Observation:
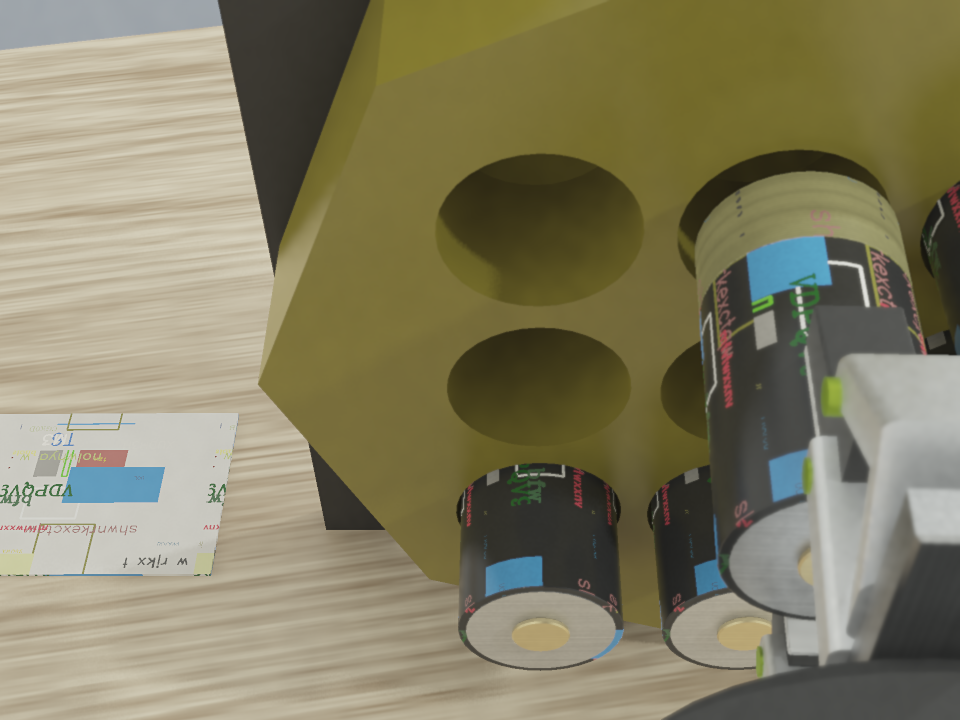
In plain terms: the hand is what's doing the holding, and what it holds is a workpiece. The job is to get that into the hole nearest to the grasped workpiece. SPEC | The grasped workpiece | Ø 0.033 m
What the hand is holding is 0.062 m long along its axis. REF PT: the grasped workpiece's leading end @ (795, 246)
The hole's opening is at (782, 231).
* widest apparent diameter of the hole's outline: 215 px
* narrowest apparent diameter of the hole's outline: 149 px
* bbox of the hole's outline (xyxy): [677, 150, 890, 303]
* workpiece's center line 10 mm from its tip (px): (802, 289)
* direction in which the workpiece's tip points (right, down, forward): [0.05, -0.75, 0.66]
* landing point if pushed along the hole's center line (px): (792, 230)
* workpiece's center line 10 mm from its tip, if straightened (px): (804, 289)
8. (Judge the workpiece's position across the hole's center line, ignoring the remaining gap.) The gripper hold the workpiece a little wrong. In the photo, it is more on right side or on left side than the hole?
Right side
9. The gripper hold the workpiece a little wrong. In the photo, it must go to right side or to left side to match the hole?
Left side
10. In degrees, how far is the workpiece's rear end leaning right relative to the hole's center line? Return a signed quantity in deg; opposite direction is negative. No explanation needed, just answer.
-2.3
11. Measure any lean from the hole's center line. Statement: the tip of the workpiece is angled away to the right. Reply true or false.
true
